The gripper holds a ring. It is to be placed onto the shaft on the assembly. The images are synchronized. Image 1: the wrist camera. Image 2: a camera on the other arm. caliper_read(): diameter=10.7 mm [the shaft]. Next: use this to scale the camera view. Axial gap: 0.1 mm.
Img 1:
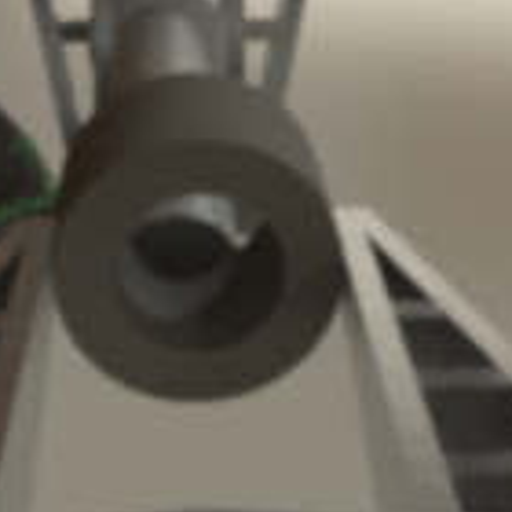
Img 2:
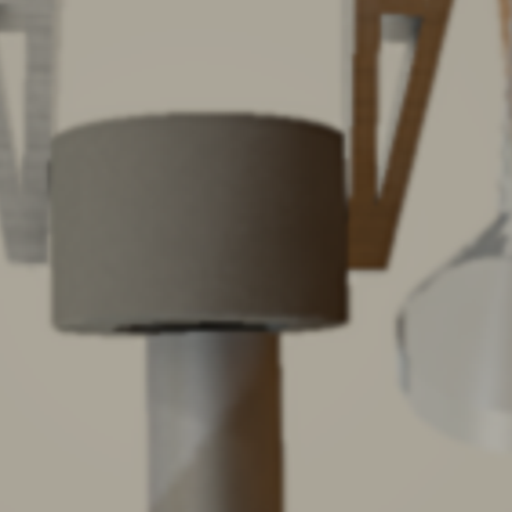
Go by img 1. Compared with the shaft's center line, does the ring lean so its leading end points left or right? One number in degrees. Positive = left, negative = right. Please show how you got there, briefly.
Leading end at (189, 193)
10 mm back along its center line: (196, 249)
If it were straight, that would be at (196, 249)
The difference has a component of 0.0 px left
At about 12.96 px/mm, that's 0.0 / 12.96 = 0.0 mm
Its rear end leans asin(0.0 / 10) = 0° that way
=> 0
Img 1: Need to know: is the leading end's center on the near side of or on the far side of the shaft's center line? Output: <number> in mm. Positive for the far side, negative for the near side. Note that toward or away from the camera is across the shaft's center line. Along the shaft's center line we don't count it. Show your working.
Img 1: leading end at (189, 193), shaft at (178, 272)
Img 2: leading end at (200, 328), shaft at (213, 336)
Let g be the gap along the axis, d the offset away from img 1's camera, and s the offset to the right in img 1
s ≈ 1.6 mm
In img 1 it looks -6.4 mm out along the axis: 0.48 g + 0.88 d - 0.01 s = -6.4
In img 2 it looks 0.6 mm out along the axis: 1.0 g - 0.06 d + 0.01 s = 0.6
Solving: g = 0.1 mm, d = -7.3 mm
=> -7.3
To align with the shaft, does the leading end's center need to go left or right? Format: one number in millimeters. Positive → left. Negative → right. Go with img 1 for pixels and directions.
1.6
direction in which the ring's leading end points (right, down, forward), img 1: [-0.05, -0.29, 0.96]
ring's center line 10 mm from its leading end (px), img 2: (198, 194)
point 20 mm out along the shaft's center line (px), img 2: (208, 87)
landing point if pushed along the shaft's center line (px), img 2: (200, 330)
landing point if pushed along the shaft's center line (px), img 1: (189, 192)
